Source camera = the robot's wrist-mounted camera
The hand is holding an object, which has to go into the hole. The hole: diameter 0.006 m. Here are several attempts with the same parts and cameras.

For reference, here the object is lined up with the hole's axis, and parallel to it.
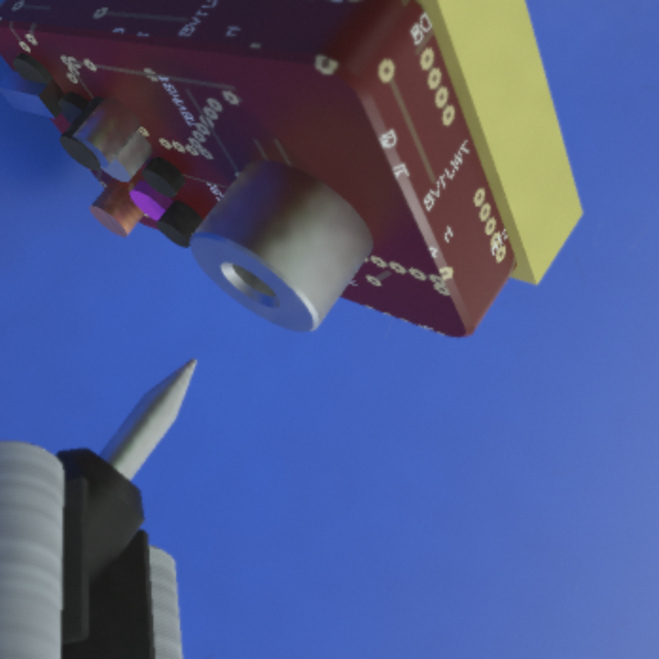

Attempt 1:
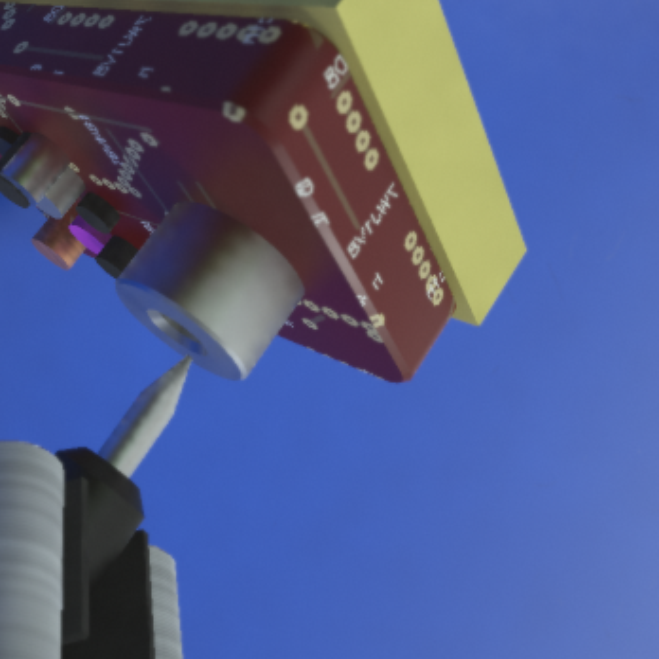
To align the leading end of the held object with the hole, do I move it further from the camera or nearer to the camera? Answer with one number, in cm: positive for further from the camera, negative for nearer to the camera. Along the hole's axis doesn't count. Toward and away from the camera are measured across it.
-0.28
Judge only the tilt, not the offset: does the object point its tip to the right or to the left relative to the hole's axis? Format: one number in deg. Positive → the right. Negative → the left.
-1
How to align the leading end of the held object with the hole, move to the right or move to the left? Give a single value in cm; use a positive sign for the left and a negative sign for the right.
0.26
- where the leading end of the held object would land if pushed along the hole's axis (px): (193, 351)

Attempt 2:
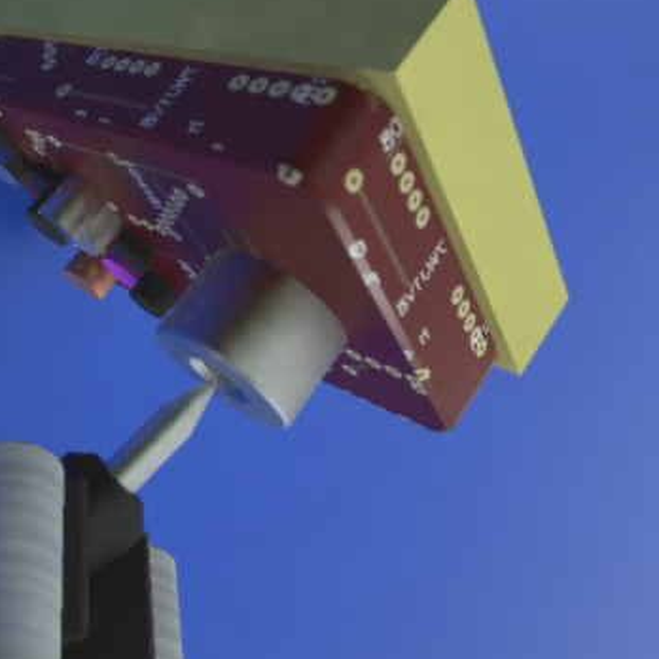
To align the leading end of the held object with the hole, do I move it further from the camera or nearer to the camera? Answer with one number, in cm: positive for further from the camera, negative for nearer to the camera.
0.14
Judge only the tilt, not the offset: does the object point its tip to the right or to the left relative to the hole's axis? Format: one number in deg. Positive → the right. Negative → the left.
8
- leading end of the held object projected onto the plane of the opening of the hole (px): (218, 377)

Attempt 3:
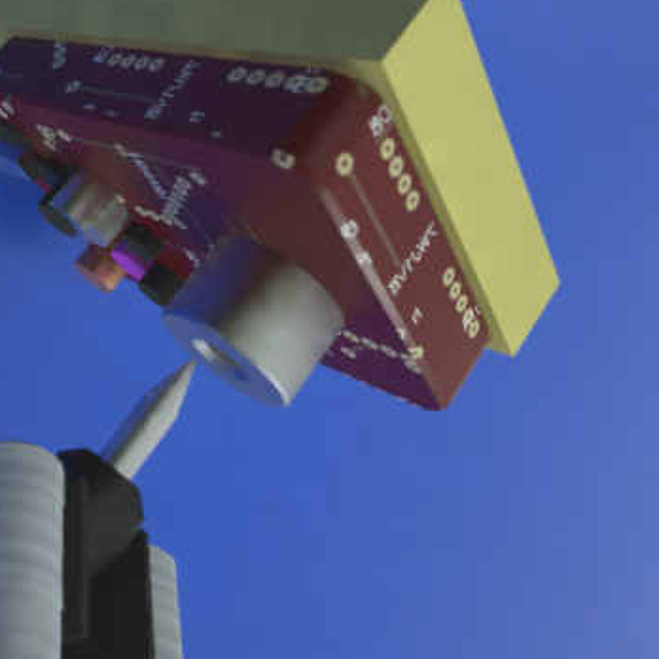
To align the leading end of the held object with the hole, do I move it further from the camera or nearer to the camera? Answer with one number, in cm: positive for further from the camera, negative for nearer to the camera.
0.25
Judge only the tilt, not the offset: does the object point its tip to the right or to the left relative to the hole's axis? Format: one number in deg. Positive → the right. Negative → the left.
0
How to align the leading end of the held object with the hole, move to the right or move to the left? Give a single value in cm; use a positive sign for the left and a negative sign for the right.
-0.24
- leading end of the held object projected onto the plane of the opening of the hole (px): (206, 343)

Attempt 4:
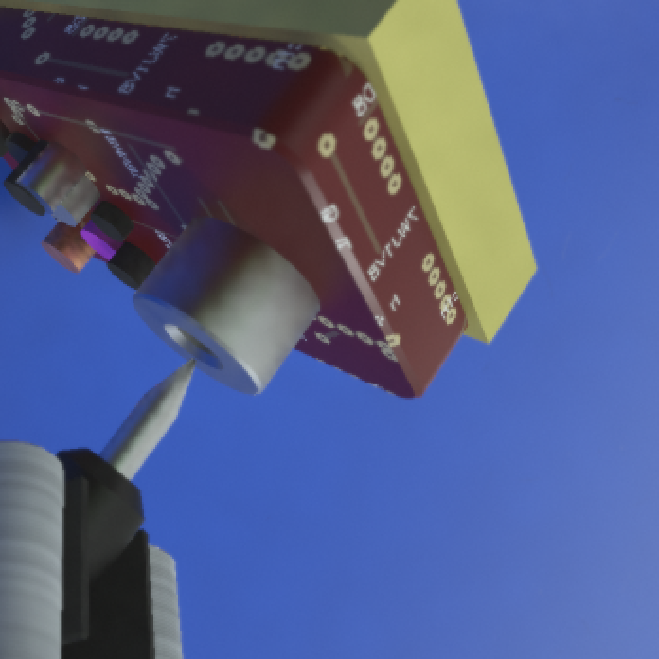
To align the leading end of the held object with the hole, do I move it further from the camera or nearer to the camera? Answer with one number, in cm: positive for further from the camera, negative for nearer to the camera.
-0.12
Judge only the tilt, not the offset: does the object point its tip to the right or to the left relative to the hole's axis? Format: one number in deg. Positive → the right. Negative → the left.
0
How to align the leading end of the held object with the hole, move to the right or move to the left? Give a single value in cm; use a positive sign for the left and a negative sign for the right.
0.09
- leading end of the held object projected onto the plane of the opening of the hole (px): (199, 353)

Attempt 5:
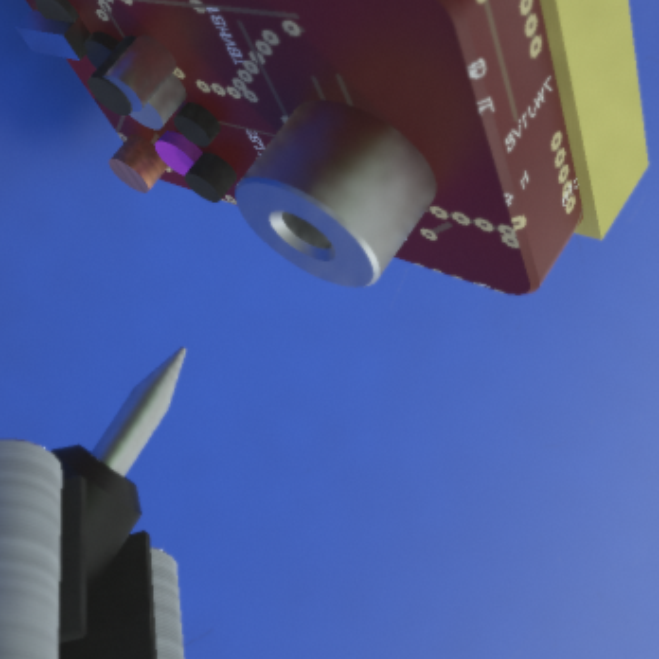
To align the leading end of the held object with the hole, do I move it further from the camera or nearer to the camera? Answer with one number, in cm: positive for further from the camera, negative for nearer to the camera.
-0.64
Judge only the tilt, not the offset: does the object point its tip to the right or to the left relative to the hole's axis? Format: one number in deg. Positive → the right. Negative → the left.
-3
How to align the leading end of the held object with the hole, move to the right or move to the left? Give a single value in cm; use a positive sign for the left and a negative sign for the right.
-0.28
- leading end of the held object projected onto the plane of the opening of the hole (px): (266, 238)

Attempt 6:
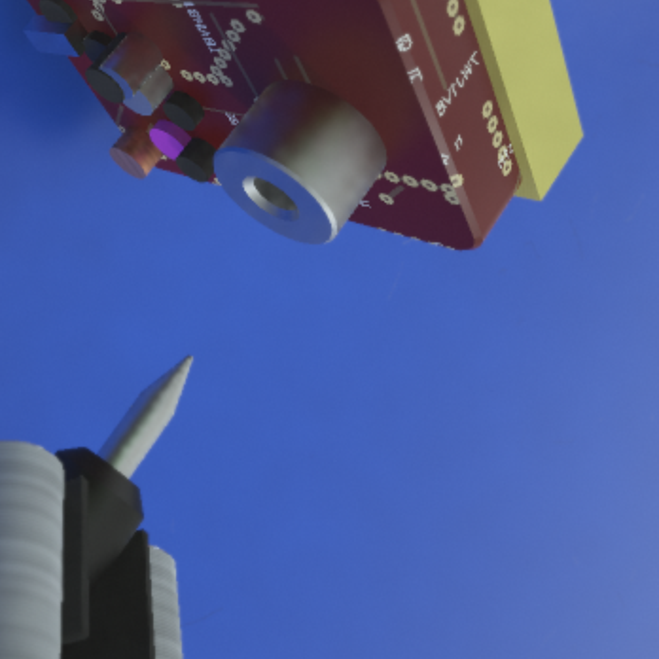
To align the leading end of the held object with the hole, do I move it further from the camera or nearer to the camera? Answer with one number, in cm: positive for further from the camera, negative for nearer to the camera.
0.24
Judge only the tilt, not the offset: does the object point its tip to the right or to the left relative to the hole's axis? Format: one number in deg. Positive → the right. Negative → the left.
-1
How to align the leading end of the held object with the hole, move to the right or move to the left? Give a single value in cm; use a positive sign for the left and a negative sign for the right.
0.33
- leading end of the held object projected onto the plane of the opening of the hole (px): (299, 208)

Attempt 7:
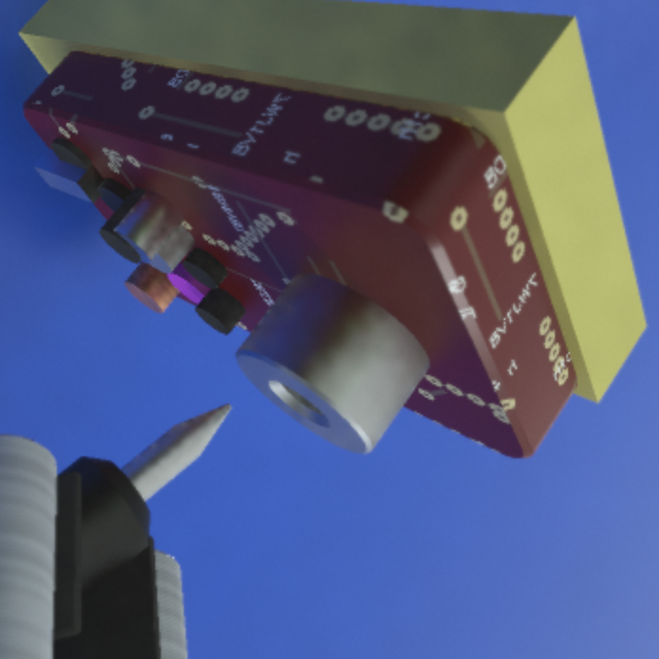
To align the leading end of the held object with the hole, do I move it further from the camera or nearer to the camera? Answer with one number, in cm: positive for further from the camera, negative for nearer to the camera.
-0.24
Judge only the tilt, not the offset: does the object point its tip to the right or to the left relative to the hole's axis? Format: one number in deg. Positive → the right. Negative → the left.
12
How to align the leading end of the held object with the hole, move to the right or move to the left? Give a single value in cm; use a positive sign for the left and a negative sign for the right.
-0.57
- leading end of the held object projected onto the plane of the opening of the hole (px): (252, 375)
